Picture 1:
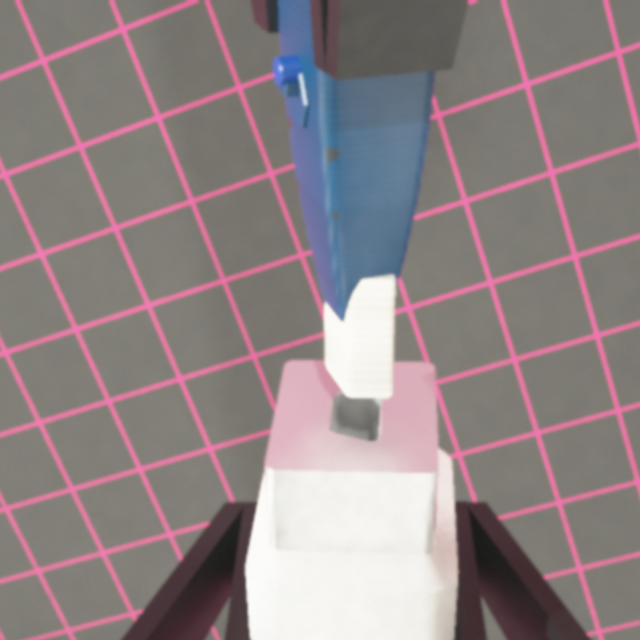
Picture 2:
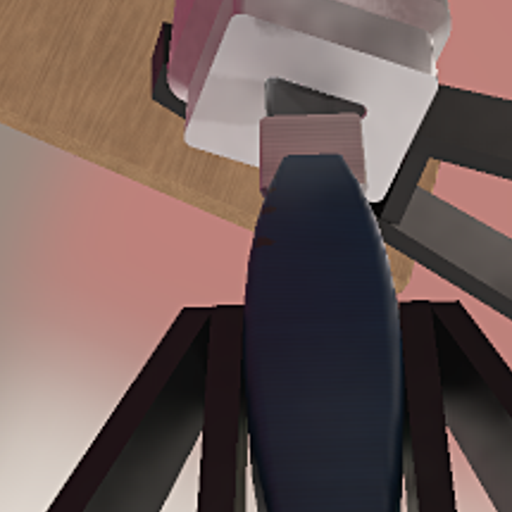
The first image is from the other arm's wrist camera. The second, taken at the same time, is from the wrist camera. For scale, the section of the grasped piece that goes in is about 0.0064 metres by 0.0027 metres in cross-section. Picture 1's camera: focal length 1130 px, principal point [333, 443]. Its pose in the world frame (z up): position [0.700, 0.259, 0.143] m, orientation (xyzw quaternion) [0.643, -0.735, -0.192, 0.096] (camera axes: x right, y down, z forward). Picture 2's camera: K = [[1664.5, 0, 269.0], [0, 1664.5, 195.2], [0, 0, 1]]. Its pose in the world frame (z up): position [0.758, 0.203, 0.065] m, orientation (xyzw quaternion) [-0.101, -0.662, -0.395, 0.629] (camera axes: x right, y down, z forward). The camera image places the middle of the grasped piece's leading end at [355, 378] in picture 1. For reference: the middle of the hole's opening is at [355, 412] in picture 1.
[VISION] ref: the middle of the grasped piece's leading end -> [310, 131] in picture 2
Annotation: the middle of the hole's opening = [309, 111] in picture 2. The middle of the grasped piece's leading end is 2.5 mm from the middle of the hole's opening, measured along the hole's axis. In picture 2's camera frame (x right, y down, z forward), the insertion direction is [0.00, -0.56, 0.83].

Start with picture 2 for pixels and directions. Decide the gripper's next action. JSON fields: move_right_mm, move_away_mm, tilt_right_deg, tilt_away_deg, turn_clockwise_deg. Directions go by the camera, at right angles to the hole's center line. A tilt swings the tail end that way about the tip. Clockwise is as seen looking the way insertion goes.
{"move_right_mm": 0.0, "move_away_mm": 0.0, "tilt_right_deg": -1, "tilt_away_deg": 0, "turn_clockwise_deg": 22}
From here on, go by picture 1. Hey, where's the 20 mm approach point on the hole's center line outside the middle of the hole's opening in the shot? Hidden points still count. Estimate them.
[356, 99]
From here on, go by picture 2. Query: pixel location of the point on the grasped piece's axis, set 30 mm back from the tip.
[327, 463]
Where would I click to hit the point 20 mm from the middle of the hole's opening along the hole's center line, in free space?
[316, 302]
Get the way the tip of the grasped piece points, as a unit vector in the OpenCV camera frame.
[-0.01, -0.57, 0.82]
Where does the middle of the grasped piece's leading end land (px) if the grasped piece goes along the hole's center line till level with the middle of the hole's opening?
[309, 111]
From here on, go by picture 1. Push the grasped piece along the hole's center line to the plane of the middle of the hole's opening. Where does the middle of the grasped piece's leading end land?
[355, 412]
